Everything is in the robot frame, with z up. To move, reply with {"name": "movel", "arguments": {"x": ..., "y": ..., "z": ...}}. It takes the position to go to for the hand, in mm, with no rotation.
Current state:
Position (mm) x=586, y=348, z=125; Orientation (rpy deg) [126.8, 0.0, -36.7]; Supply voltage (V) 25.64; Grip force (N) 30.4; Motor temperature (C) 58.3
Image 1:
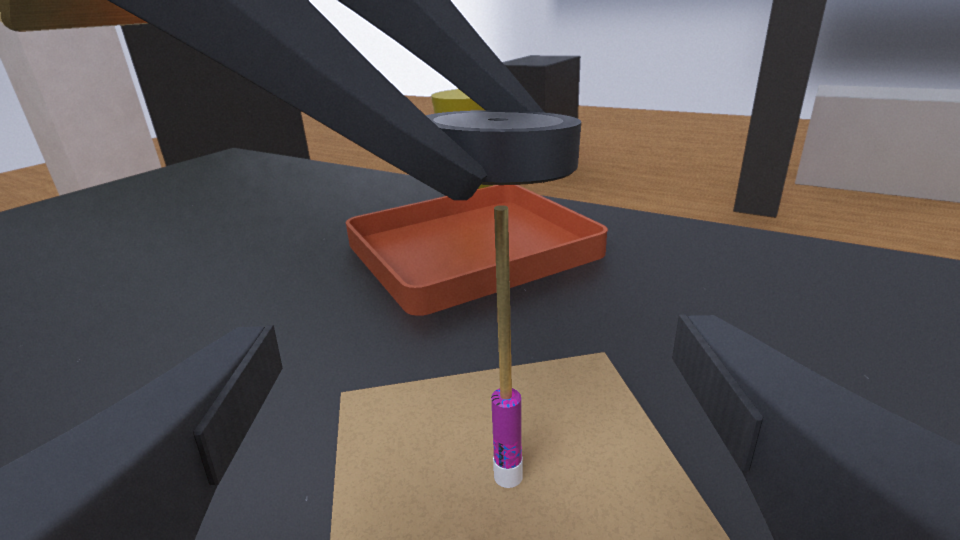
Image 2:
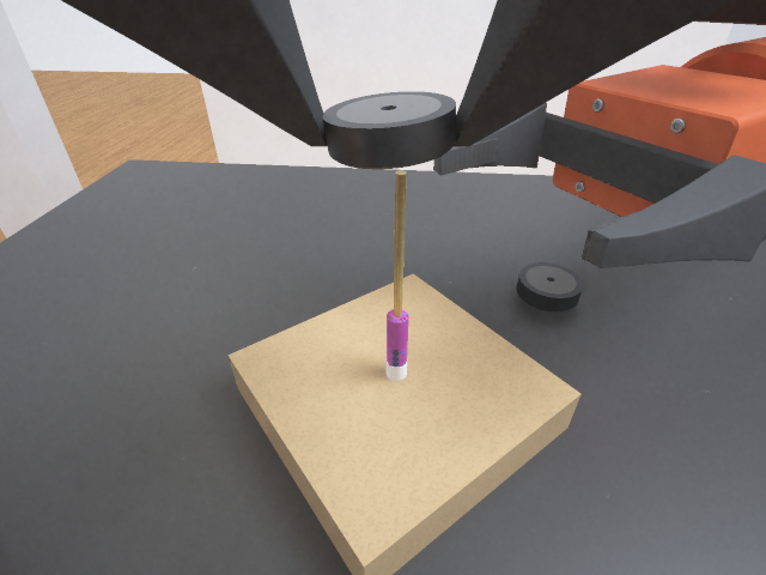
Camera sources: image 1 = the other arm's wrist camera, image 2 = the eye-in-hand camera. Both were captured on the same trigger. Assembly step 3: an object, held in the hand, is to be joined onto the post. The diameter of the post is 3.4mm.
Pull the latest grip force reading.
30.4 N
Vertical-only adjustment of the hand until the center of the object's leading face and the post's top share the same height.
{"name": "movel", "arguments": {"x": 586, "y": 348, "z": 116}}
